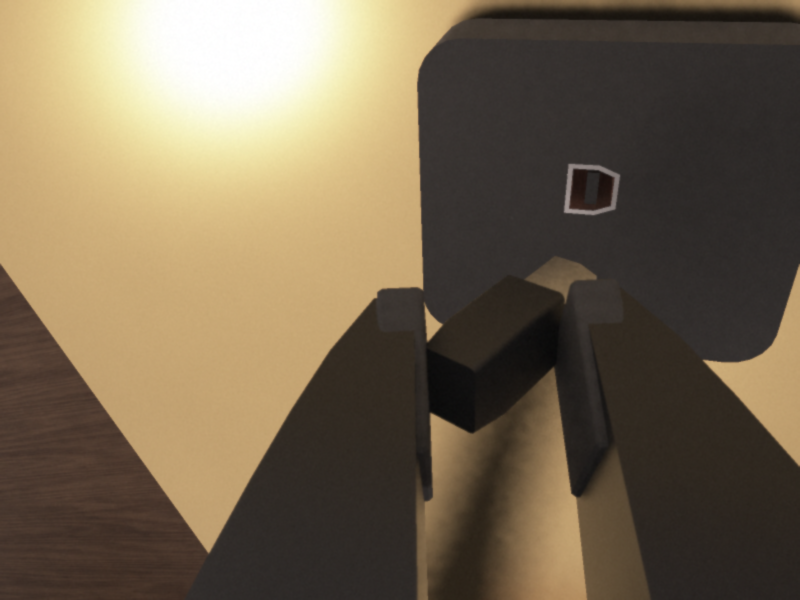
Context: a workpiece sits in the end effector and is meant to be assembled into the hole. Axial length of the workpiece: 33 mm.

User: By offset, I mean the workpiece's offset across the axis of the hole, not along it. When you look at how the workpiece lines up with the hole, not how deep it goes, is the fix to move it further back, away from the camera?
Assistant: No
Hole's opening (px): (591, 190)
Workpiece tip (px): (574, 283)
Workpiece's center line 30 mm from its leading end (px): (461, 379)
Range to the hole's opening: 13.8 cm
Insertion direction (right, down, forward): [0.26, -0.54, 0.80]
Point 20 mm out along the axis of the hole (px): (586, 241)
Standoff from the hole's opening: 28.9 mm
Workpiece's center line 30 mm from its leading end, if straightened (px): (559, 411)
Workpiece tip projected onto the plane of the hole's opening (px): (584, 204)
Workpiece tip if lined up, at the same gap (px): (583, 268)
